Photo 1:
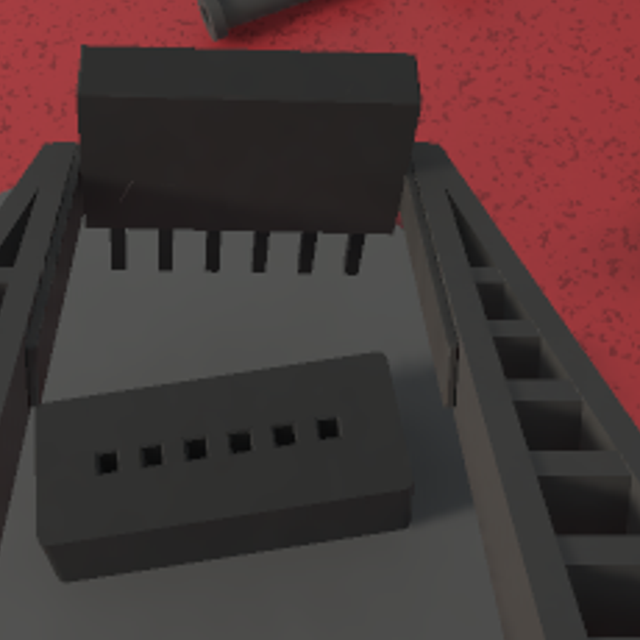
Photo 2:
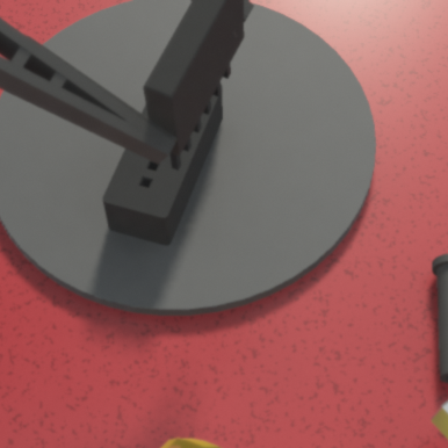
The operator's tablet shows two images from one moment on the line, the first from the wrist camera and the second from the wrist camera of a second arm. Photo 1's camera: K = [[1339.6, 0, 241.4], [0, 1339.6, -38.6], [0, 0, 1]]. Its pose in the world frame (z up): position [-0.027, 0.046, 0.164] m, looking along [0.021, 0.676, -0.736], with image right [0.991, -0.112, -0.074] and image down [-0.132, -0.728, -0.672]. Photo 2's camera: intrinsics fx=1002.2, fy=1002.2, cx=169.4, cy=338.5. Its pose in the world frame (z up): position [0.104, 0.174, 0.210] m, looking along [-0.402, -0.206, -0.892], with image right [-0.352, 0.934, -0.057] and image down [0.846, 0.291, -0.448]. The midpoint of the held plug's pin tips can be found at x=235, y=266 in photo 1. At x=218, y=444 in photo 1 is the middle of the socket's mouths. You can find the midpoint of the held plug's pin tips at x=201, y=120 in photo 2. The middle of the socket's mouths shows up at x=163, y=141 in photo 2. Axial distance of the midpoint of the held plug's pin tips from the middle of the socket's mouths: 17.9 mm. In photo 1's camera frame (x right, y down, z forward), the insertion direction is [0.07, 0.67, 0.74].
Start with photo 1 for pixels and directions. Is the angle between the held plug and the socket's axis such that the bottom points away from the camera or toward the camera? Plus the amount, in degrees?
1° toward
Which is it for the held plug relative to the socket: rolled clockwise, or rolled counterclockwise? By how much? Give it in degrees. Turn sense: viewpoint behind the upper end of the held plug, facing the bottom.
7° clockwise
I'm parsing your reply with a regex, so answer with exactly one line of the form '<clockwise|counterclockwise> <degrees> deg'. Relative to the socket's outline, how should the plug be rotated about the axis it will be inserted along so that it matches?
counterclockwise 7 deg
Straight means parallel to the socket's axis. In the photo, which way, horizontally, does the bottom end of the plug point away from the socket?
Left
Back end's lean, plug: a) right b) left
a
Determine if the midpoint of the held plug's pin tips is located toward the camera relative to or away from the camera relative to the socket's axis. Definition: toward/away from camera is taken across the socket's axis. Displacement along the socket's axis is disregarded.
Away
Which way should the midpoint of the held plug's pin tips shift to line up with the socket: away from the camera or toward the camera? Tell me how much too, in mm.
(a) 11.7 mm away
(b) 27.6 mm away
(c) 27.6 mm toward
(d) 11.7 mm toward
d
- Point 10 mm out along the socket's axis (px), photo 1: x=210, y=407
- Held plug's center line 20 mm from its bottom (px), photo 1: x=243, y=157
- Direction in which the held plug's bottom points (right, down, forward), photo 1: [-0.04, 0.70, 0.71]
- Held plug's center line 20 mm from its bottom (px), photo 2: x=197, y=67
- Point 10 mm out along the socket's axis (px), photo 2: x=161, y=114
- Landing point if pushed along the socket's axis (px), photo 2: x=204, y=168
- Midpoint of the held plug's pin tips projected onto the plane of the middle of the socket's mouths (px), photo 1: x=246, y=342
